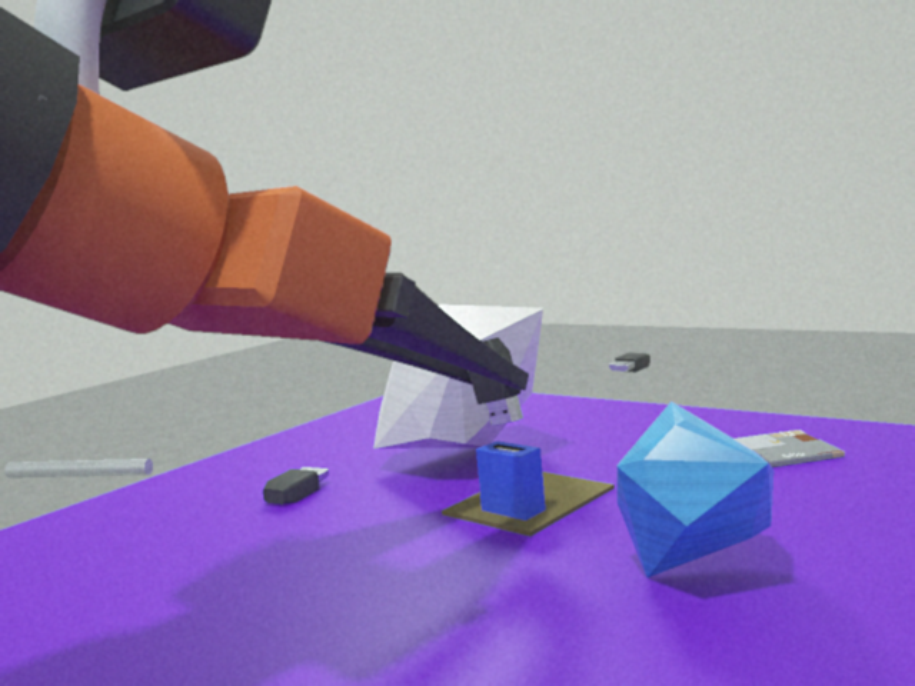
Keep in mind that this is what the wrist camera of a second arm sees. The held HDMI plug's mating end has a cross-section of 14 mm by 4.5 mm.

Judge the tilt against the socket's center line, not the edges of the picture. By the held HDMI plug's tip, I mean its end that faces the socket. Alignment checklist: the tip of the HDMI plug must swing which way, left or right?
left

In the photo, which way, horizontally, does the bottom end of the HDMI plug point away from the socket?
Right

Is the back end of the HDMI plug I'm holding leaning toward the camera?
No.

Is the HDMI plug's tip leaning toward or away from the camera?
It's leaning toward the camera.

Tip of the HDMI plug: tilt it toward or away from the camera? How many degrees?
Away, 10°

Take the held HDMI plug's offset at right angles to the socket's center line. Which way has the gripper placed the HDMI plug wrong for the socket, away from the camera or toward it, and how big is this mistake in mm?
Toward the camera, 9 mm.

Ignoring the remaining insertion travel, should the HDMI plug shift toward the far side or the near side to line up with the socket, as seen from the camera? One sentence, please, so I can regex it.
It should shift toward the far side.
